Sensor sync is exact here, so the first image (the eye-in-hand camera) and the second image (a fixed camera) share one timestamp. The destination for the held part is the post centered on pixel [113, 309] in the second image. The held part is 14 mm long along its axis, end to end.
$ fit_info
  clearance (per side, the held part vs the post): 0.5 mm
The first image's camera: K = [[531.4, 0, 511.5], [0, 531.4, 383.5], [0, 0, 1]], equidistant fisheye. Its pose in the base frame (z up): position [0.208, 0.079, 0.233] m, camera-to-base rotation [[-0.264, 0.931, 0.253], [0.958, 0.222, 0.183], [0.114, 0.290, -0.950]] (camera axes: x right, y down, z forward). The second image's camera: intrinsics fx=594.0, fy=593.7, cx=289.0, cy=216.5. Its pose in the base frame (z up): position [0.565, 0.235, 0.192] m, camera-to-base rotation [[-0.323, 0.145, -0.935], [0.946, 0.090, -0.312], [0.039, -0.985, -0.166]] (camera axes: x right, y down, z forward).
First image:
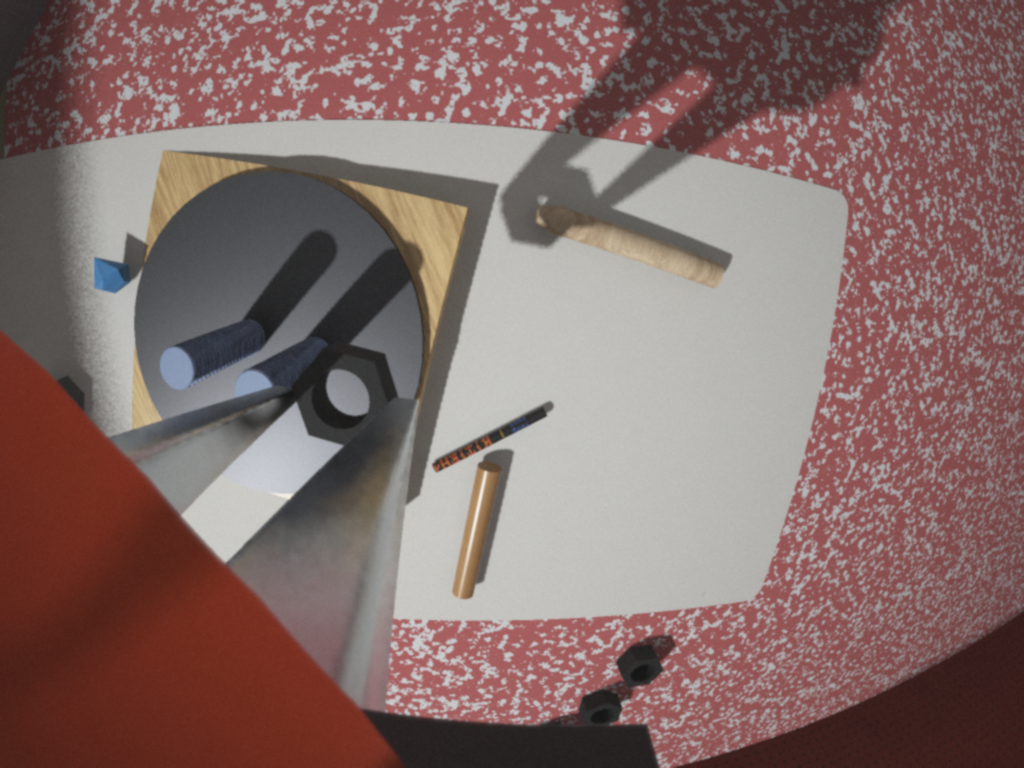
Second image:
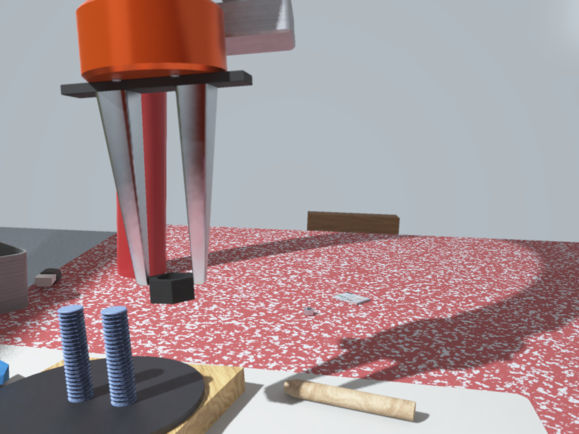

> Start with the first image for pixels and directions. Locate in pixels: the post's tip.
(254, 392)

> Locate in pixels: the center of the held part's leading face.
(353, 388)

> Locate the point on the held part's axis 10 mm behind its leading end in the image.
(343, 396)

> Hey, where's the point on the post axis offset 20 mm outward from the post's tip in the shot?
(224, 411)

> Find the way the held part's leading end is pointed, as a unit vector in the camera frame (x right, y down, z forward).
[-0.02, -0.23, 0.97]

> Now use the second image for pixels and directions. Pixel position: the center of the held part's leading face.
(172, 298)

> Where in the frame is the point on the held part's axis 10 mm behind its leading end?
(171, 282)

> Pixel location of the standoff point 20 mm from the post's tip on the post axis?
(110, 276)

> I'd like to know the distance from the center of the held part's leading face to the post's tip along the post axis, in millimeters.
3.9 mm

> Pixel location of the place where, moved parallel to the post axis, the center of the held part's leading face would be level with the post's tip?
(173, 305)

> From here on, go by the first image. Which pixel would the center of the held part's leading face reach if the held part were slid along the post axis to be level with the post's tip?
(356, 384)

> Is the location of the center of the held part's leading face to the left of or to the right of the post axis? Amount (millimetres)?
Right, 35.9 mm
